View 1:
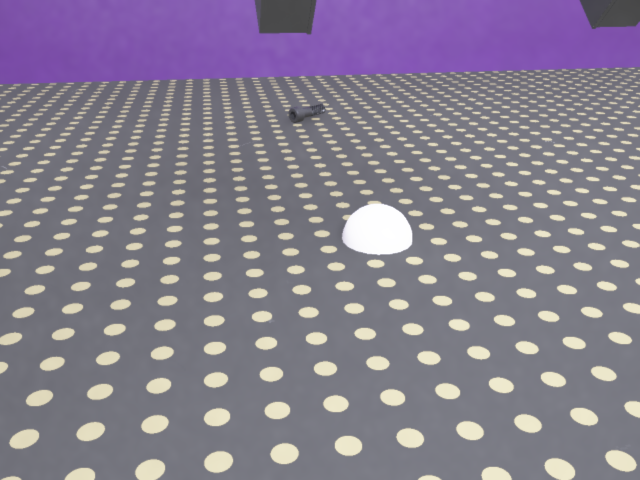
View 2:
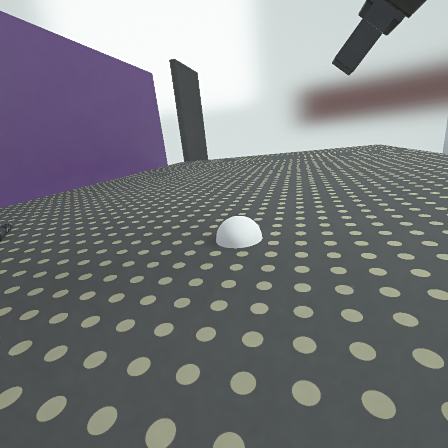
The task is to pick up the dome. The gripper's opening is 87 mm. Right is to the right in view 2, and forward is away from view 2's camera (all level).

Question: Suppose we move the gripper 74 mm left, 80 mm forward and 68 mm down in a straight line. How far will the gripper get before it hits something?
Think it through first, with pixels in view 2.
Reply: Path of the gripper's tip: [360, 44] to [227, 173]
Height above the table: 108 mm to 40 mm
Nothing is in the way.
Answer: All the way
